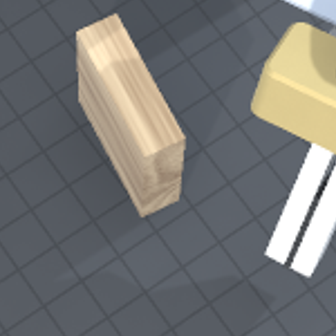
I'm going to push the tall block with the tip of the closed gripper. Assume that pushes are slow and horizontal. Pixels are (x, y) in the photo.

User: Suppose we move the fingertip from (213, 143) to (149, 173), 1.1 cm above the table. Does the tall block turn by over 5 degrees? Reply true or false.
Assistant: true
